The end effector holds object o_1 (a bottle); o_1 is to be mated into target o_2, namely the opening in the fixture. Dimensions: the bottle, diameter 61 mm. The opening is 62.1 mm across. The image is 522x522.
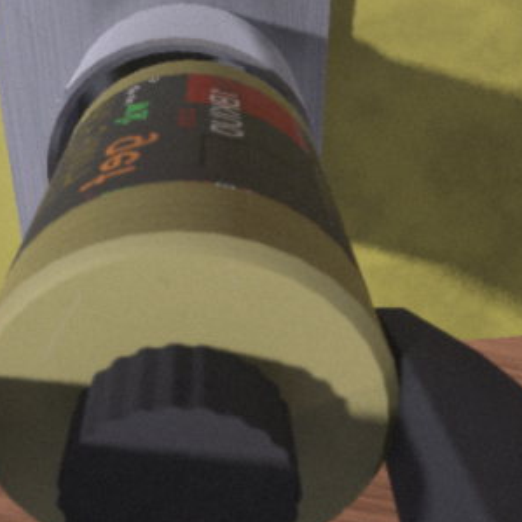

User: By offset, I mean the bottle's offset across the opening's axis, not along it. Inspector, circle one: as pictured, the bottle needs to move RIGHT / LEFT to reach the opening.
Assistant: Left
